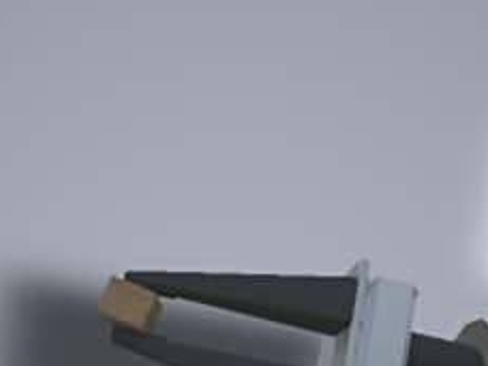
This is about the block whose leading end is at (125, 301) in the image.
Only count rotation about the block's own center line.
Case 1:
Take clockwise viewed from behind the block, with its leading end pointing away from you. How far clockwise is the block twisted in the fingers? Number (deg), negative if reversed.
-14

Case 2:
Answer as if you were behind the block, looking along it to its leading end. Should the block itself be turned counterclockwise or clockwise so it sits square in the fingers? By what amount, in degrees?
Clockwise, 14 degrees

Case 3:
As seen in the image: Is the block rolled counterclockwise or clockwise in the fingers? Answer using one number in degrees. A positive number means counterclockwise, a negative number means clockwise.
-14

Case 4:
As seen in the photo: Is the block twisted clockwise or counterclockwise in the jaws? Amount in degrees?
Clockwise, 14 degrees
